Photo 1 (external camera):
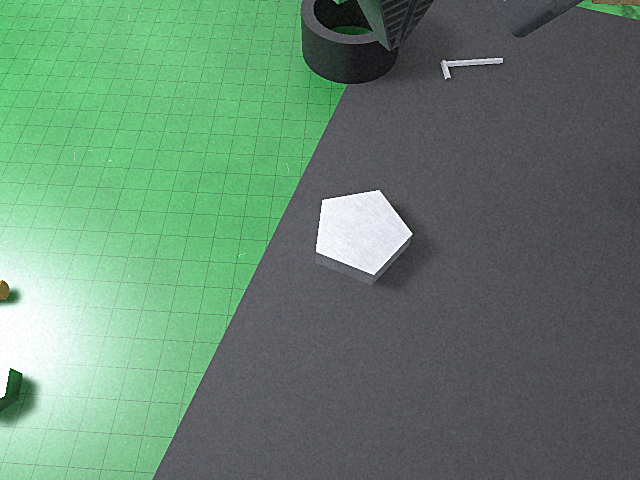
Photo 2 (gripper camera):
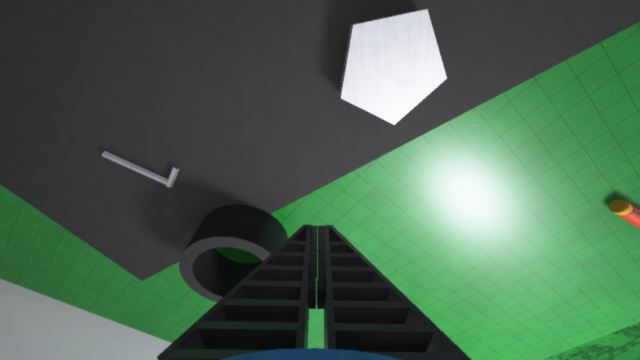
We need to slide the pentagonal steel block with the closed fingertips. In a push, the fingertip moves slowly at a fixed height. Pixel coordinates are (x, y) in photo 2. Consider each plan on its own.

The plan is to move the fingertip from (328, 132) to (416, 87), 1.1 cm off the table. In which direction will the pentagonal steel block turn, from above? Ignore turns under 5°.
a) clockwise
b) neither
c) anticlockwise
c

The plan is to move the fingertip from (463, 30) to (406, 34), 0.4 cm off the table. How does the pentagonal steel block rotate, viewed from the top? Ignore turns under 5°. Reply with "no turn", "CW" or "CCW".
CCW

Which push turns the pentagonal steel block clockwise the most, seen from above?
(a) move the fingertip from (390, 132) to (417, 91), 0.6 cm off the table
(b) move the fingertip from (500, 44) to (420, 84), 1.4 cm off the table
(b)

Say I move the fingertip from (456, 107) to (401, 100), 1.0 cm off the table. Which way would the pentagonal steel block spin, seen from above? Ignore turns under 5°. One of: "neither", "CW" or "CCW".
CW

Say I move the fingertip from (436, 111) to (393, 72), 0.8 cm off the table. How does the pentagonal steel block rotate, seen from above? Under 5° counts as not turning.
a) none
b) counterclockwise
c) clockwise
a

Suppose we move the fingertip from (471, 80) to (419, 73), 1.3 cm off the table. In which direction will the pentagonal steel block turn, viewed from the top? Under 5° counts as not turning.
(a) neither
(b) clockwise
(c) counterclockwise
a
